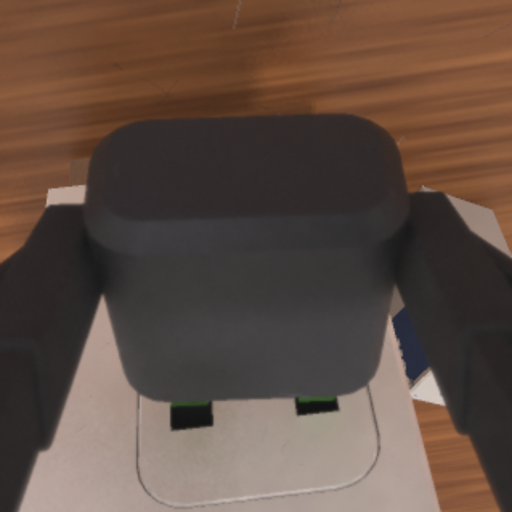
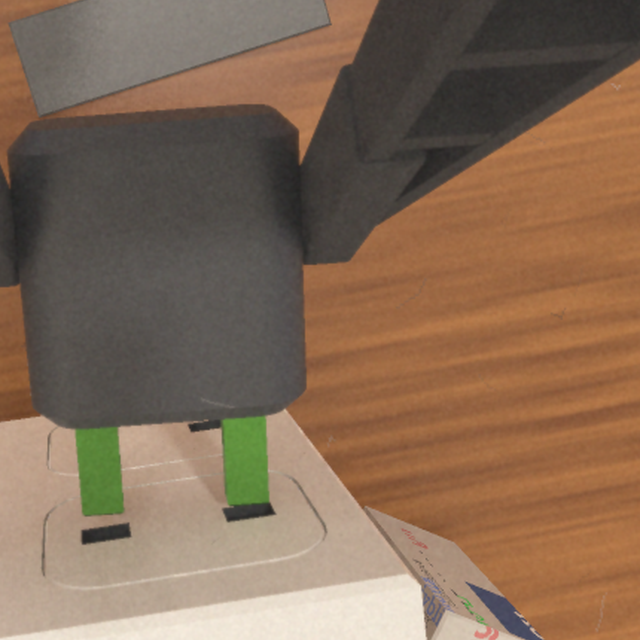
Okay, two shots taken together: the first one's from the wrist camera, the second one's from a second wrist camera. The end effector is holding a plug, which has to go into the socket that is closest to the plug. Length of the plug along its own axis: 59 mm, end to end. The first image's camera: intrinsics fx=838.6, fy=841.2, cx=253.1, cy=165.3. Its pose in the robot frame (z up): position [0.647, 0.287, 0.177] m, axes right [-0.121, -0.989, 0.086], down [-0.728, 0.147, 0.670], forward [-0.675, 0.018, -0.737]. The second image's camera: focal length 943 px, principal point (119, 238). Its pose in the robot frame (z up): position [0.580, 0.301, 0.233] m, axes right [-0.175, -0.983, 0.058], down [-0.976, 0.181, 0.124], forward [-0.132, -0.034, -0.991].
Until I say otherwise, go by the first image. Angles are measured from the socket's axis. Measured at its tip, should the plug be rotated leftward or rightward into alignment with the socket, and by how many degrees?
Rightward, 3.0°
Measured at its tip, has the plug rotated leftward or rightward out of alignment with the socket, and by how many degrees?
Leftward, 3.0°
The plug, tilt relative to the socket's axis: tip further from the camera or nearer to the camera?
Further
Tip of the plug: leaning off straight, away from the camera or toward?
Away
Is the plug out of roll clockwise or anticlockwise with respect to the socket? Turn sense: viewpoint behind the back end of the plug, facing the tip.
Clockwise
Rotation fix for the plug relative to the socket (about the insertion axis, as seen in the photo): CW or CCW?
CCW
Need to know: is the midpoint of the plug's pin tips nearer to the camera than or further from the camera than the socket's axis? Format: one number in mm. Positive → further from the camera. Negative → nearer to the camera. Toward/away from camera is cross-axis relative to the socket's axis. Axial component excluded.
1.4
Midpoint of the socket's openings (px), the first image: (253, 407)
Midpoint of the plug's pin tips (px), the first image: (252, 394)
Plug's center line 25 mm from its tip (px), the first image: (250, 316)
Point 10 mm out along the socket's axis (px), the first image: (249, 375)
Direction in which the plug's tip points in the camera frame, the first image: [0.02, 0.67, 0.74]
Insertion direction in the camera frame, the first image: [0.08, 0.73, 0.68]
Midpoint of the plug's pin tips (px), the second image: (175, 505)
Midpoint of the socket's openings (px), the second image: (177, 522)
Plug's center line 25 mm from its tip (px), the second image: (165, 350)
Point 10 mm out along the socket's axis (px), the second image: (169, 459)
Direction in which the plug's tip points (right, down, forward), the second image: [0.07, 0.97, 0.22]
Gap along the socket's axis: 2.2 mm
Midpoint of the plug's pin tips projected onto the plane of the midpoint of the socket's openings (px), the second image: (177, 518)
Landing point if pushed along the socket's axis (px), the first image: (253, 400)
